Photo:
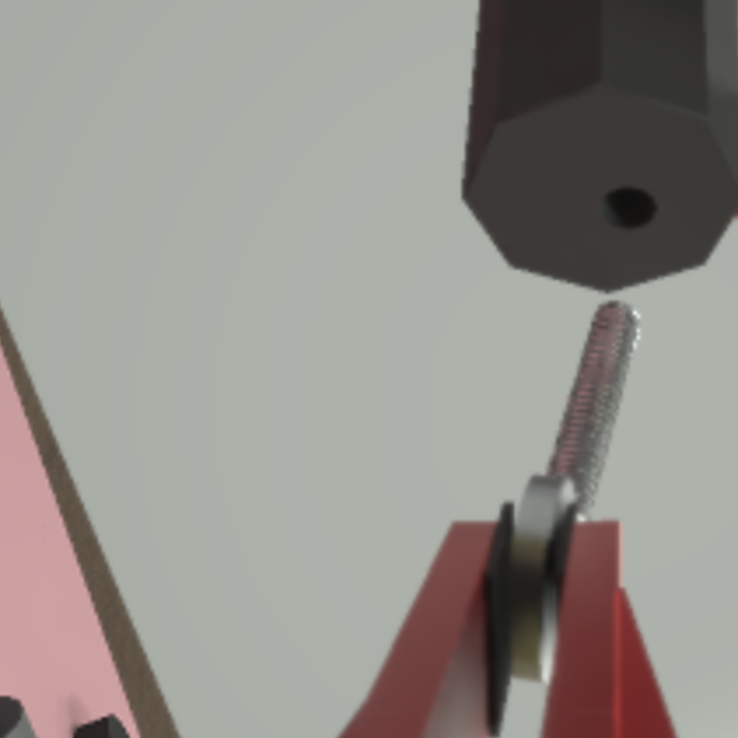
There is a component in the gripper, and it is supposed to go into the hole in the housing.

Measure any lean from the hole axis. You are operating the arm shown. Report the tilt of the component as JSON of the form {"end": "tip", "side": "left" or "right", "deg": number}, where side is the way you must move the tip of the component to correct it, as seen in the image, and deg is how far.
{"end": "tip", "side": "left", "deg": 10}

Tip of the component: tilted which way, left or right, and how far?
10° to the right

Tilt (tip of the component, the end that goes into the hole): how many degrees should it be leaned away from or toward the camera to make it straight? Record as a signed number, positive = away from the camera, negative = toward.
-8°

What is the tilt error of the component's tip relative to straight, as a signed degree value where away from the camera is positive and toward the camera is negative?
+8°

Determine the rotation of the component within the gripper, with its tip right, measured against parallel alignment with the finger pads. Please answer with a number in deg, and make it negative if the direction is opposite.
+10

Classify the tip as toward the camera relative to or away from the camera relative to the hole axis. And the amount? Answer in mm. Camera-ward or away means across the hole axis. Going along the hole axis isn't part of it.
Away, 8.6 mm

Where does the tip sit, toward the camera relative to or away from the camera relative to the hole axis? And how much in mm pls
Away, 8.6 mm
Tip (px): x=617, y=318
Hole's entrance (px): x=627, y=208
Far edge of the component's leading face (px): x=617, y=336
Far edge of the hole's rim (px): x=627, y=228
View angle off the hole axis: 44°
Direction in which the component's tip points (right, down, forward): [0.19, -0.68, 0.71]
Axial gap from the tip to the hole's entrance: 10.3 mm
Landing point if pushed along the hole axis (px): x=618, y=257
